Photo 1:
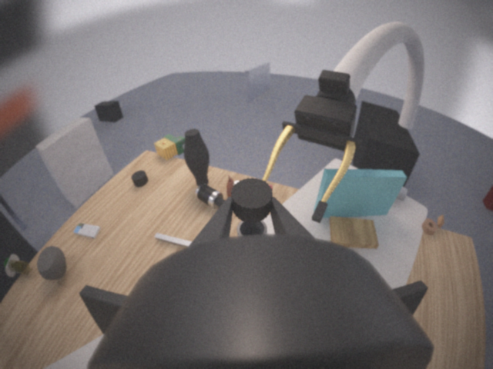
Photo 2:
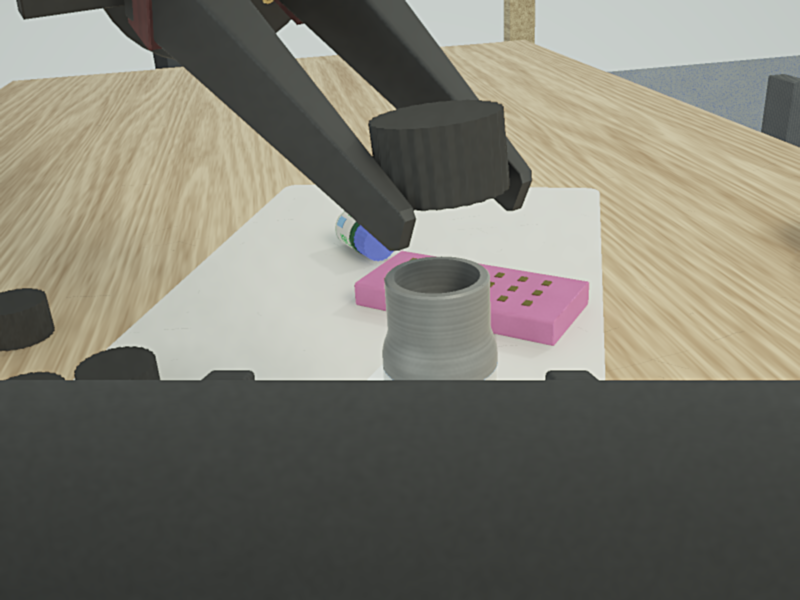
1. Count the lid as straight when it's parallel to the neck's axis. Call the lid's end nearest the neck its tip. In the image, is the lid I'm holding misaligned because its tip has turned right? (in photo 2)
Yes
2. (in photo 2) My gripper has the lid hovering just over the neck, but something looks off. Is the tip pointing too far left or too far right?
Too far right.
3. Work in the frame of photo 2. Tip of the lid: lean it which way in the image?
Left
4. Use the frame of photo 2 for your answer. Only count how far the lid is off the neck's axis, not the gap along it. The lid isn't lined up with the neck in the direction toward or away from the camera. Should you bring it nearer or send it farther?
Farther
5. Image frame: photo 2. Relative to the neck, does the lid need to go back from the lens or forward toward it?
Back from the lens, 3.4 mm.
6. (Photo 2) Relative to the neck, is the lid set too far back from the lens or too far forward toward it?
Too far forward toward the lens, 3.4 mm.
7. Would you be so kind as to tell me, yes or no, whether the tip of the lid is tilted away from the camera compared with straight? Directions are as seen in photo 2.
No
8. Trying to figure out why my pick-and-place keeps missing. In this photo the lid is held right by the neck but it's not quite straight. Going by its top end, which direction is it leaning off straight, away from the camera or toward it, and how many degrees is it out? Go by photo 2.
Away from the camera, 2°
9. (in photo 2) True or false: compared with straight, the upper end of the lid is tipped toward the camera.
False
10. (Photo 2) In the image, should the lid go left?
Yes
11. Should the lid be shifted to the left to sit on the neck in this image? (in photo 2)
Yes
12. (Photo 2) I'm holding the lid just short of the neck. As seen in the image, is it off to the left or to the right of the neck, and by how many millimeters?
To the right, 2.4 mm
